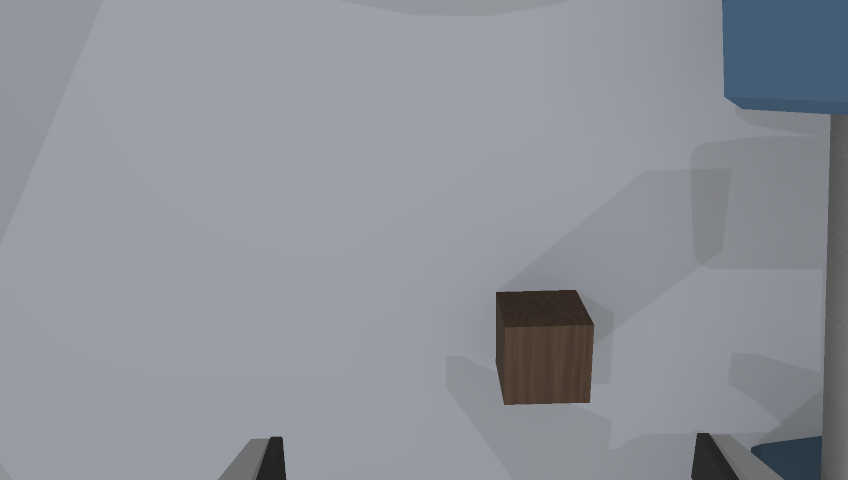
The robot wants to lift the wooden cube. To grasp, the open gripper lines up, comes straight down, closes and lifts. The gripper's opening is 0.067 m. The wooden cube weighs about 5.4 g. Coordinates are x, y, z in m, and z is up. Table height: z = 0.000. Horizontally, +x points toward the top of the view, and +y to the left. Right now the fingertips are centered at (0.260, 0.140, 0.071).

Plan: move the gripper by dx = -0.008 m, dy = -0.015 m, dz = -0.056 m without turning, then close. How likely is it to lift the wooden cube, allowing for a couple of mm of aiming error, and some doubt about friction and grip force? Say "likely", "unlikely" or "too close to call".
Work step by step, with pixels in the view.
Open fingertips: (389, 344) and (665, 341)
Their height above the table: 0.015 m
Way in: clear.
The fingers overlap it by 0.005 m from their tips.
Width at the pads: 0.020 m
Once gripped, the pads press on it head-on.
Weight: about 5.4 g
Center of mass: (541, 345), 0.003 m horizontally from the middle of where it's gripped
The pads can hold that.
Answer: likely
